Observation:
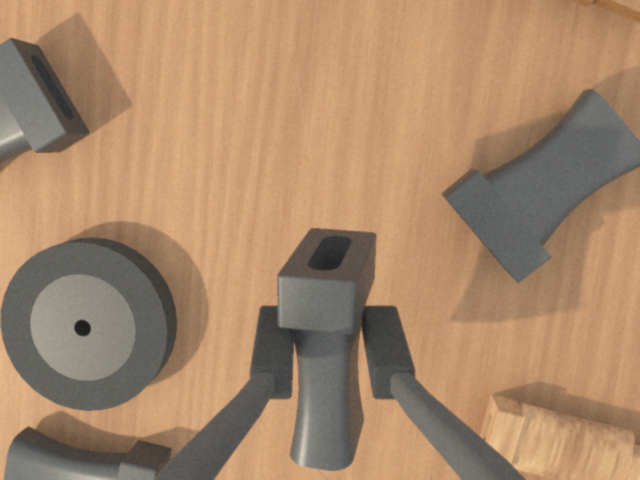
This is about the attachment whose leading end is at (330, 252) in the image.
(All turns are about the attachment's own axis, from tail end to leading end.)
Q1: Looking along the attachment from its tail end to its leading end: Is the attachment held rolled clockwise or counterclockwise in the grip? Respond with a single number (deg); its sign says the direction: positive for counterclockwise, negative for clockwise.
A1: 13
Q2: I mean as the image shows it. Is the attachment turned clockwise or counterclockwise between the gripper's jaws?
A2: Clockwise
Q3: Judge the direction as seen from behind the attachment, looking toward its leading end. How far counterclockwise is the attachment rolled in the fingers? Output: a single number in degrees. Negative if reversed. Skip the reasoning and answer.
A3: 13
